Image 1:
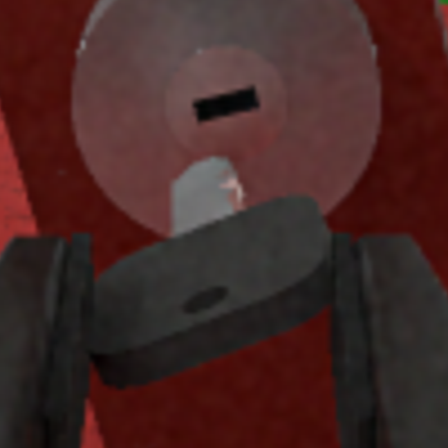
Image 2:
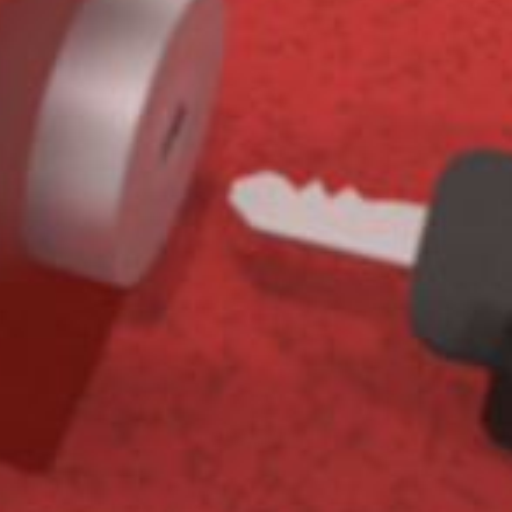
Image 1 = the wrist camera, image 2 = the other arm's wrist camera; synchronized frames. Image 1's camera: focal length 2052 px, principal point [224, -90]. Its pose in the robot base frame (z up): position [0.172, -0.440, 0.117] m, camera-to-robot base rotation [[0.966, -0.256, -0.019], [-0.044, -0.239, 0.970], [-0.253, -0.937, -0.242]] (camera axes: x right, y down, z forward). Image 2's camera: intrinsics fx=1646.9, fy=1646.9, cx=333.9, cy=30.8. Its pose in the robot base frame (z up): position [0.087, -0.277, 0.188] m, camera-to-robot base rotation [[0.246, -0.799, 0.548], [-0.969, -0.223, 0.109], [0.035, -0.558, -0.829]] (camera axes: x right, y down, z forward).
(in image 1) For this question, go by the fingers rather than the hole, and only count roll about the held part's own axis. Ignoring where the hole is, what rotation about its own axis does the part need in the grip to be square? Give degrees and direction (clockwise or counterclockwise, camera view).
22° clockwise
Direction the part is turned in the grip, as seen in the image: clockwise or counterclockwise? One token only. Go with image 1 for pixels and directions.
counterclockwise
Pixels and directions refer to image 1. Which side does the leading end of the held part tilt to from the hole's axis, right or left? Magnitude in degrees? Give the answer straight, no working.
left, 1 degree
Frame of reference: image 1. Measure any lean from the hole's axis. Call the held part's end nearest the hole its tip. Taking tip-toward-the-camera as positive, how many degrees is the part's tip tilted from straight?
-3 degrees
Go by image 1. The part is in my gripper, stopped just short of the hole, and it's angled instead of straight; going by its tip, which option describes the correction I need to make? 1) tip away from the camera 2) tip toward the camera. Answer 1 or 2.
2
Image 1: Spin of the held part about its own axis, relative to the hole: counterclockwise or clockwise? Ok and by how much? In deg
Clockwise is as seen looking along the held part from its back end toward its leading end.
counterclockwise, 7 degrees
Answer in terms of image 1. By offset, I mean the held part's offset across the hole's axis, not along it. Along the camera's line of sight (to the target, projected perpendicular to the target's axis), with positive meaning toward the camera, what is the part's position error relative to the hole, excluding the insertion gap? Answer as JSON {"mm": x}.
{"mm": -4.2}
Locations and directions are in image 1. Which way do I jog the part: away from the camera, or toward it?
toward
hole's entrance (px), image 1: [226, 104]
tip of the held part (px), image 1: [207, 170]
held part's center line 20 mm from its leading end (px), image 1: [210, 246]
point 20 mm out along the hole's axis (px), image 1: [225, 181]
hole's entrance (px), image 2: [172, 132]
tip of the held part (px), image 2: [233, 194]
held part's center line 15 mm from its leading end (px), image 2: [382, 230]
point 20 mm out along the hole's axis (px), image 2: [370, 190]
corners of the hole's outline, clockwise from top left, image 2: [183, 99], [184, 112], [161, 166], [160, 153]
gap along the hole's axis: 7.1 mm
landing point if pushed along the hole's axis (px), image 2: [164, 173]
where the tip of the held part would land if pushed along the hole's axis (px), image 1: [208, 143]
